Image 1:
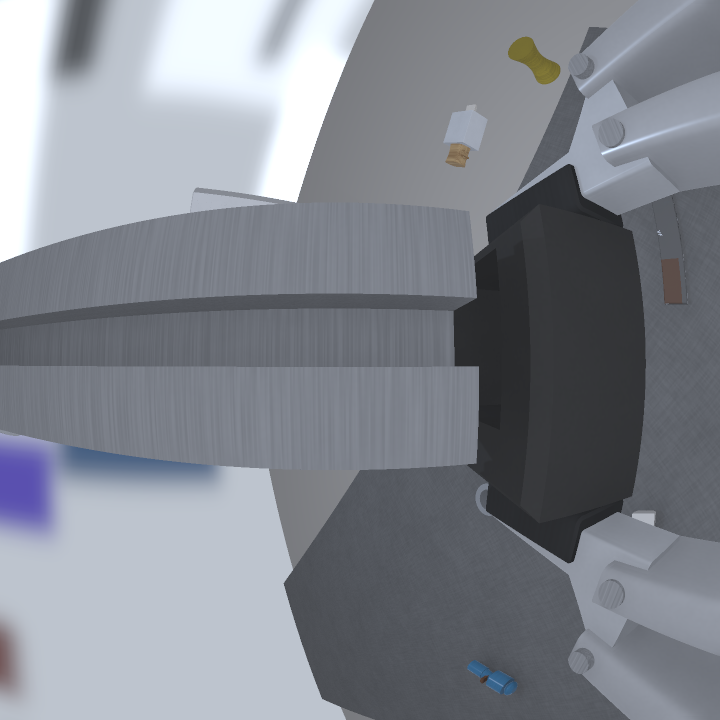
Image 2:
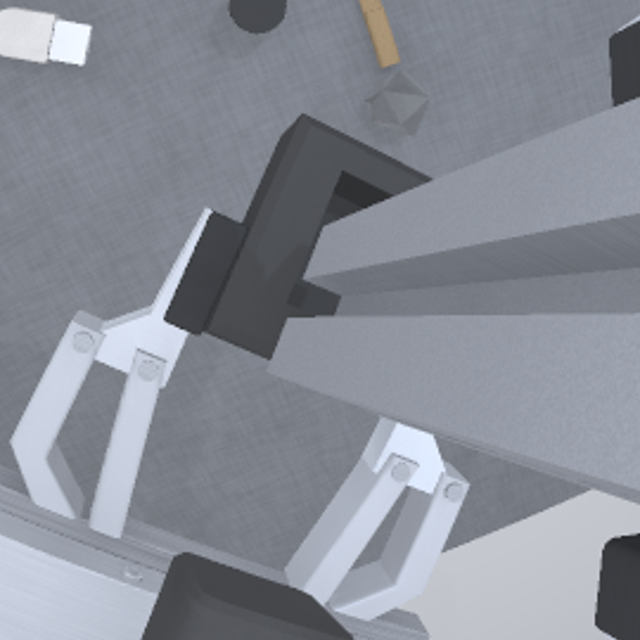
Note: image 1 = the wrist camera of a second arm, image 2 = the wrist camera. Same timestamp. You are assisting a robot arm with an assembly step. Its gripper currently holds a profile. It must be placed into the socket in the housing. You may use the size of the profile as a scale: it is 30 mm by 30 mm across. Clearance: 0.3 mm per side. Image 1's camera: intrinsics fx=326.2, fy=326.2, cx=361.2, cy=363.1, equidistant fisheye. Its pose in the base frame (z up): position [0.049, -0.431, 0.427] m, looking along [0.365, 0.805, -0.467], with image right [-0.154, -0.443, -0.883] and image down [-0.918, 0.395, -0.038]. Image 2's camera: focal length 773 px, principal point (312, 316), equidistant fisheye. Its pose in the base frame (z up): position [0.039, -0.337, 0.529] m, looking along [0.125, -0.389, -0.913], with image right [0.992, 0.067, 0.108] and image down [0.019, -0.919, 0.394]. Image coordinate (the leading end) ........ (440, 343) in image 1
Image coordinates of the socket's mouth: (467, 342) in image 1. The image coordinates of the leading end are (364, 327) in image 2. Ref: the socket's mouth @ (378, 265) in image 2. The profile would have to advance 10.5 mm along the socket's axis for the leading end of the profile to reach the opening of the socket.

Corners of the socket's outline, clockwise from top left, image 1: (443, 287), (496, 247), (499, 429), (444, 406)
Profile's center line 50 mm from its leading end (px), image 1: (141, 344)
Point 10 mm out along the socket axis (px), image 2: (395, 262)
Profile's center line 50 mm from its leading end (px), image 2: (483, 331)
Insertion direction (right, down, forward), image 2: [-0.26, 0.00, 0.97]
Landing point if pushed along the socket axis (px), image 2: (348, 326)
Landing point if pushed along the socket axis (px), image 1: (499, 344)
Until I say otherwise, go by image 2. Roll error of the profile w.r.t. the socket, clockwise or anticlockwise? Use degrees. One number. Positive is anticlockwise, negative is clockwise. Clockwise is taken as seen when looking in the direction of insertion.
1
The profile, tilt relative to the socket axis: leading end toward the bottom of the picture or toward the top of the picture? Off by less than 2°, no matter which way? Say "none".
none
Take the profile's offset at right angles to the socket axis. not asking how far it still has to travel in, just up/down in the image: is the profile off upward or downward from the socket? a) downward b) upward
a
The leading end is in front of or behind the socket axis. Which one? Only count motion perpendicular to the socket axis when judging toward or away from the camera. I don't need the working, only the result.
In front
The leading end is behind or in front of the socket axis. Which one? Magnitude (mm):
In front, 8 mm
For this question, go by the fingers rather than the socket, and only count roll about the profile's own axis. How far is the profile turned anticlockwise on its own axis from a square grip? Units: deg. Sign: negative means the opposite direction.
-20
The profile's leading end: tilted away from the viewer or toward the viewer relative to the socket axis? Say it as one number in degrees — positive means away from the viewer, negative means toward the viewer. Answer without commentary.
0
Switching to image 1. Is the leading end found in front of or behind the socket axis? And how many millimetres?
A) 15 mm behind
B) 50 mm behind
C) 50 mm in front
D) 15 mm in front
D
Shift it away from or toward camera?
Away
